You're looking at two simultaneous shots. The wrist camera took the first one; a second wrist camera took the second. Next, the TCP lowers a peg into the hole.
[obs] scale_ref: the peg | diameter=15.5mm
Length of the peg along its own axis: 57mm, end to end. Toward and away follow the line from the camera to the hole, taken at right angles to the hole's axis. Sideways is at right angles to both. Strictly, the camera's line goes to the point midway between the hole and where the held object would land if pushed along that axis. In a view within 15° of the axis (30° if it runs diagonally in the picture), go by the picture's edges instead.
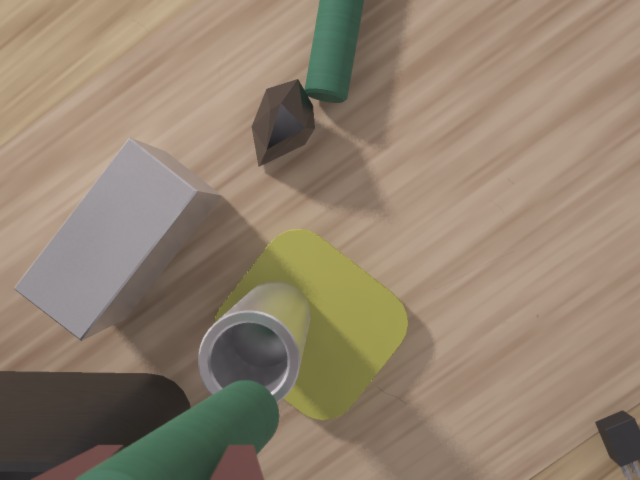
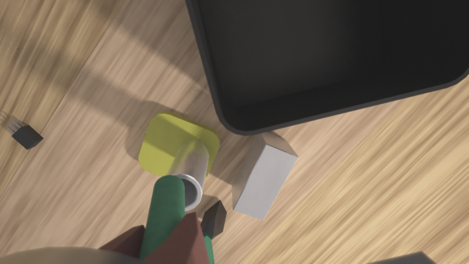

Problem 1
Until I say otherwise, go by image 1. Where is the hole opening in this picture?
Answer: (248, 361)
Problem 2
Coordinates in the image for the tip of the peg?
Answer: (247, 413)
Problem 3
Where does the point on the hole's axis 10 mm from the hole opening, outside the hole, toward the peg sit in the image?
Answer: (241, 373)
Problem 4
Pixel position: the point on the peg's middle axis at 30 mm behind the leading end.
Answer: (193, 459)
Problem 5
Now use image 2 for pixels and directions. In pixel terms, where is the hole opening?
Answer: (180, 193)
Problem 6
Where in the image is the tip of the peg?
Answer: (169, 187)
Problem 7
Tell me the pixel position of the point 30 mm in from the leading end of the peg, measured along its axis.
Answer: (165, 227)
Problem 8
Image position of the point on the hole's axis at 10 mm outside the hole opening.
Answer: (176, 203)
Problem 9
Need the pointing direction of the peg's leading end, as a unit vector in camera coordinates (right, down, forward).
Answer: [-0.21, -0.33, 0.92]
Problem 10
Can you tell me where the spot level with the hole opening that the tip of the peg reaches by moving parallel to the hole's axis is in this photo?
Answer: (173, 179)
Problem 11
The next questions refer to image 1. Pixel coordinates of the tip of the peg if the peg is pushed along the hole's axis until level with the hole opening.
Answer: (253, 401)
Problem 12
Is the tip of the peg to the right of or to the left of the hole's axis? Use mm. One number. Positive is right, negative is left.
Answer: 5
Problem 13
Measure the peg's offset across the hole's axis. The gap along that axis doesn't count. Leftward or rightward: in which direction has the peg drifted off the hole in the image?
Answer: Rightward
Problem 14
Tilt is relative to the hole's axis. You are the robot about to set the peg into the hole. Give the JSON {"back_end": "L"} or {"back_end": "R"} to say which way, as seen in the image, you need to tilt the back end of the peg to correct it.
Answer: {"back_end": "R"}
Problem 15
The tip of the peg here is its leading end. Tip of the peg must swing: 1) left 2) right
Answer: 1
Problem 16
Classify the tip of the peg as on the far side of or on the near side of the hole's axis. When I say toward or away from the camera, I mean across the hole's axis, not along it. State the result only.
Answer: far side
